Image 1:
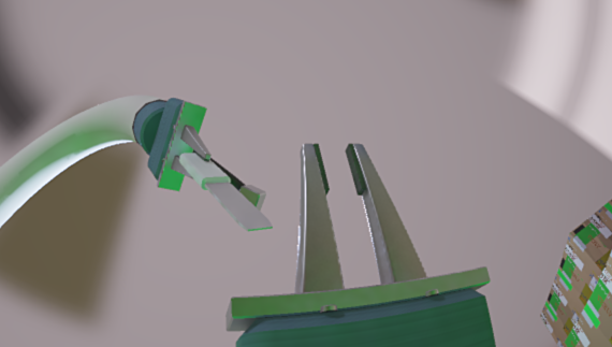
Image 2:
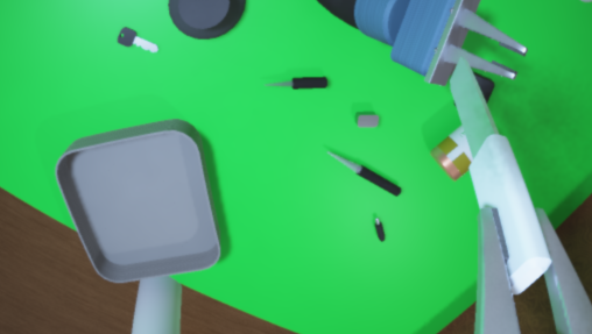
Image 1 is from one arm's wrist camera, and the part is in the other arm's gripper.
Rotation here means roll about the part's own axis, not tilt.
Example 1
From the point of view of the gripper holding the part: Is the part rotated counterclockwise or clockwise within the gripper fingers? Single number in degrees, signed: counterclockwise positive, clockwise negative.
-15
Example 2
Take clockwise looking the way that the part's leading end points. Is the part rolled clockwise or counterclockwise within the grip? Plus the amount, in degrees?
Clockwise, 15 degrees
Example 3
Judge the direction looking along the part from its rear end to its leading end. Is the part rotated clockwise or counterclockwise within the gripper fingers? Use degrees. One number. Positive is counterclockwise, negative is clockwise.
-15
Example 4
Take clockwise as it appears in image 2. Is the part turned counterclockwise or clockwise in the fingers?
Clockwise
